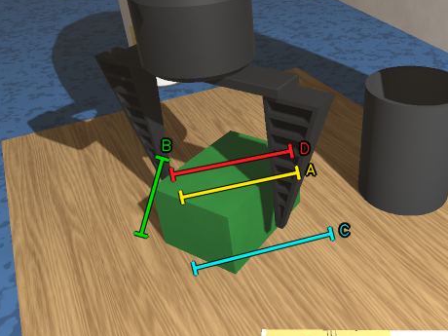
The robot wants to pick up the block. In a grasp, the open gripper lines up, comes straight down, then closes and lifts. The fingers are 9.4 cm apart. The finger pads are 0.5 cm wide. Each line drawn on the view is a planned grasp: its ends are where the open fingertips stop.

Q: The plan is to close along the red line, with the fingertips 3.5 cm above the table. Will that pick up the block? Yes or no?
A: No
